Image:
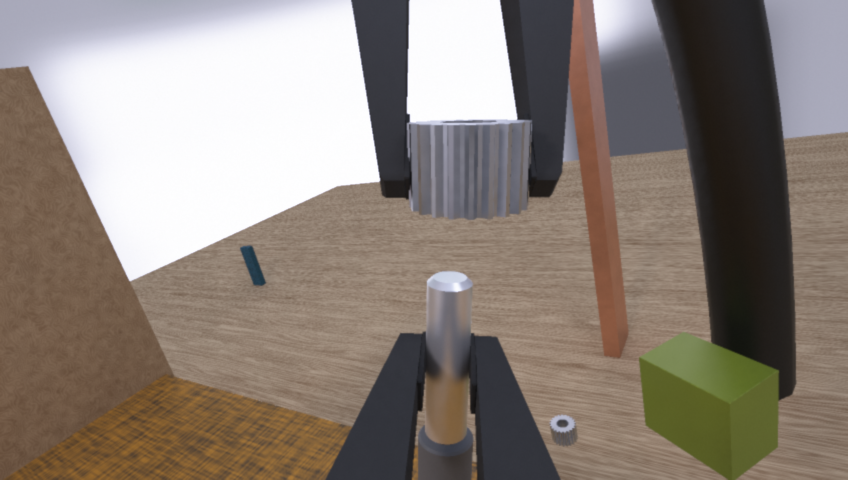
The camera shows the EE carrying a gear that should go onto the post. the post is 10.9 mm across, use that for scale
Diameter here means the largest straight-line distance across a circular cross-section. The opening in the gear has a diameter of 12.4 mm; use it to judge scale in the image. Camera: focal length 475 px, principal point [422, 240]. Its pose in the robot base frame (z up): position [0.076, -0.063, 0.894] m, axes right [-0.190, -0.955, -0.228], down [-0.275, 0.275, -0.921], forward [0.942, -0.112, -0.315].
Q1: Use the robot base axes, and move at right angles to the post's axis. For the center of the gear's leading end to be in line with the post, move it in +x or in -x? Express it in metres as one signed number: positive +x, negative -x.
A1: 0.000
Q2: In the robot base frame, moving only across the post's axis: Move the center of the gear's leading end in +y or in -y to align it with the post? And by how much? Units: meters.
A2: +y, 0.004 m
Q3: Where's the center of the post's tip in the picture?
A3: [449, 277]
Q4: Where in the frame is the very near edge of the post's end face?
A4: [449, 283]
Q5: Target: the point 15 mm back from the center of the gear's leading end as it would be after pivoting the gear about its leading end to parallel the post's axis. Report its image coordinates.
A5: [470, 138]
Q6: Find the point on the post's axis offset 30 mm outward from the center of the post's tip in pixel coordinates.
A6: [453, 147]
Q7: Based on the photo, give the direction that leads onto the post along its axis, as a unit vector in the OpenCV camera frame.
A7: [-0.01, 0.96, 0.28]
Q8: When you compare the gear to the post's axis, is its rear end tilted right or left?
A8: Left
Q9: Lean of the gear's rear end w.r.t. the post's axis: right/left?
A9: Left
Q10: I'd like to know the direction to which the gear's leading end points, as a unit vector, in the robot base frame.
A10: [0.00, 0.21, -0.98]
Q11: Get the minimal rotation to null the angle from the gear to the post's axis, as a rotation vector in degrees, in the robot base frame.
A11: [2, 0, 0]
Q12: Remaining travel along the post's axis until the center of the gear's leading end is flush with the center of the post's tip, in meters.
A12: 0.017 m
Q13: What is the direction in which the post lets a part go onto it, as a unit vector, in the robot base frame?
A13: [0.00, 0.24, -0.97]
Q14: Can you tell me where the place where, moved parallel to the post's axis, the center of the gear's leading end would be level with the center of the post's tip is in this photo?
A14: [465, 276]
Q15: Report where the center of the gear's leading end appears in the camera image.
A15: [468, 205]
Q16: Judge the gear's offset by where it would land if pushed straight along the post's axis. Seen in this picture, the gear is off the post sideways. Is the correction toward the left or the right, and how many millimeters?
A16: Toward the left, 4 mm
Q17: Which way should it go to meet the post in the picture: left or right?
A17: Left
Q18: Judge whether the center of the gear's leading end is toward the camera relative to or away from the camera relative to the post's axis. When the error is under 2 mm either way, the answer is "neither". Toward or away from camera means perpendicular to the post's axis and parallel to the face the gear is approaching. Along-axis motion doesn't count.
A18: neither
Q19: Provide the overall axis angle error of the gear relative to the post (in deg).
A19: 2°
